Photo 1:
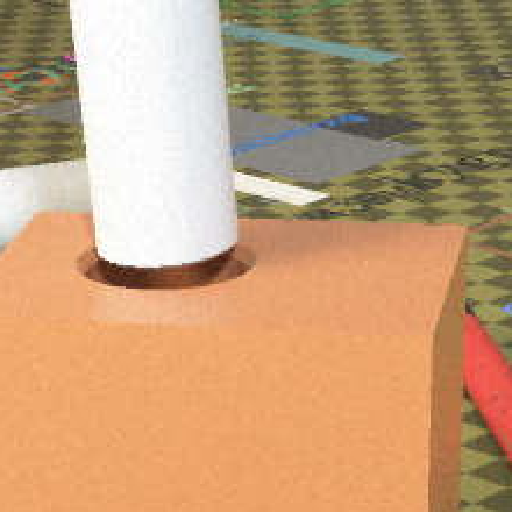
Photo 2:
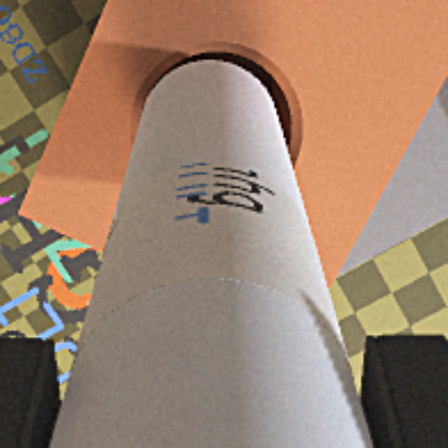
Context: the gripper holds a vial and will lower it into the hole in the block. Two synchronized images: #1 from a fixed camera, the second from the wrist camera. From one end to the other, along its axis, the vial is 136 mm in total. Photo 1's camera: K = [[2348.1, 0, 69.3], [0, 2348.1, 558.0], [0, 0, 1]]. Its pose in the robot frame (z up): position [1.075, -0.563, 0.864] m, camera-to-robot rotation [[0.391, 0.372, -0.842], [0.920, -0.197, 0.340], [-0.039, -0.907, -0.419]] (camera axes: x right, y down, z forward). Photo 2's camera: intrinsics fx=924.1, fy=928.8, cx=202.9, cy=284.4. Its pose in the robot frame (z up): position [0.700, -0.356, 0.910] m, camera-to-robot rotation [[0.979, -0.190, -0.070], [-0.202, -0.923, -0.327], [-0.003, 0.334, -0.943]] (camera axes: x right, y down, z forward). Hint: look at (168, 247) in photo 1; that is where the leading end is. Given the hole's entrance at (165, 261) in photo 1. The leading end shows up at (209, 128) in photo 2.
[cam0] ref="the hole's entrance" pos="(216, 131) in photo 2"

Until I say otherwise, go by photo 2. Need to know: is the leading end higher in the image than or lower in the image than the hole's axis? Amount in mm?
Higher, 0.9 mm
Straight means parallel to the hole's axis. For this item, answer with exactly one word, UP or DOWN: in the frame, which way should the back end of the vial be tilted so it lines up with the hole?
UP
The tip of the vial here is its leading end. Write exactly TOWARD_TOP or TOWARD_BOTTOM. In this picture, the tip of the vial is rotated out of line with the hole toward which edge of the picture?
TOWARD_TOP
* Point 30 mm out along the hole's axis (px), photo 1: (162, 100)
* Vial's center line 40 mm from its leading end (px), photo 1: (147, 33)
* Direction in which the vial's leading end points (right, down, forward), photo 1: [0.11, 0.90, 0.43]
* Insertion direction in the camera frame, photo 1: [0.04, 0.91, 0.42]
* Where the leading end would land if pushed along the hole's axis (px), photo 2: (209, 126)
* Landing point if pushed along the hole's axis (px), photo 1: (168, 258)
